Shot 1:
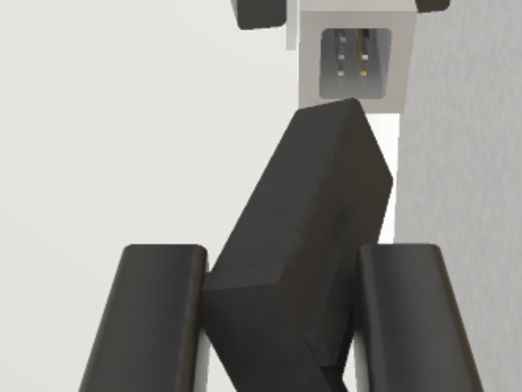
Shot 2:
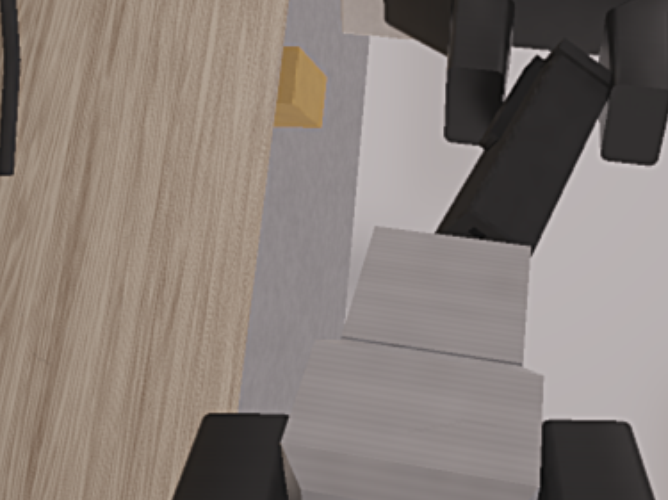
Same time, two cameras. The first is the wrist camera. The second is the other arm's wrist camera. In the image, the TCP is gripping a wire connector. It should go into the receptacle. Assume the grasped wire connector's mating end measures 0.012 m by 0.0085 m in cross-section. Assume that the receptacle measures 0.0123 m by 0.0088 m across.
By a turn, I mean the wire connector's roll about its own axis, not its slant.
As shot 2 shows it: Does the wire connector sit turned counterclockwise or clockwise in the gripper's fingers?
clockwise

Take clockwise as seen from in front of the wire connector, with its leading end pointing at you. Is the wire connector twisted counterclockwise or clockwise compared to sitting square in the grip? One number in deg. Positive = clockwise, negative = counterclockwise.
25
